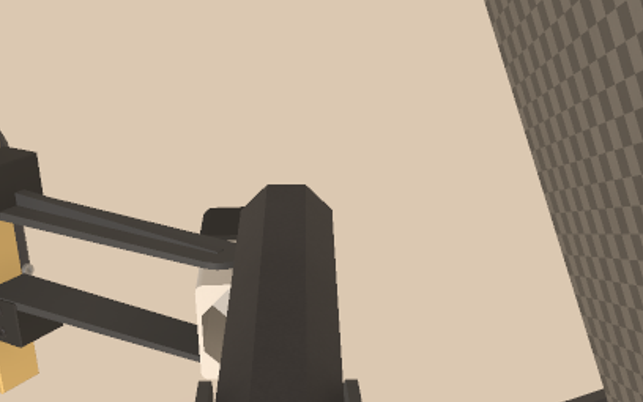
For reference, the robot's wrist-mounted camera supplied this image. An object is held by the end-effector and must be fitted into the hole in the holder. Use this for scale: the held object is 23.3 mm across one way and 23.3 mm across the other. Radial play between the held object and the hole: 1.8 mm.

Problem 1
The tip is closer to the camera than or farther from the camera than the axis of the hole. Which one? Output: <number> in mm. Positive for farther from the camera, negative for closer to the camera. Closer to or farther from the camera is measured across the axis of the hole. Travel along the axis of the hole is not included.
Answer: -33

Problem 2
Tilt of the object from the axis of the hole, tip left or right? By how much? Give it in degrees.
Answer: Right, 2°

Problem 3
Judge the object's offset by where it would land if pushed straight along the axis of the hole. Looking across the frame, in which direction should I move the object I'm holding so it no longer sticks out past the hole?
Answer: To the left.

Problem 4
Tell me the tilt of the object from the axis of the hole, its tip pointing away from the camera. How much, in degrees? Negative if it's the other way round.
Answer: -4

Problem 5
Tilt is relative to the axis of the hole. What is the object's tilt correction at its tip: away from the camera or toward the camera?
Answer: The tip needs 4° away from the camera.
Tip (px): x=286, y=227
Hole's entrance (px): x=250, y=332
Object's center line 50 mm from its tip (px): x=283, y=323
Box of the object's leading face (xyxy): [241, 184, 332, 268]
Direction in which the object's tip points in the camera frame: [0.04, -0.55, 0.83]
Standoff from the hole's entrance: 6 mm
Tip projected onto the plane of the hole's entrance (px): x=286, y=219
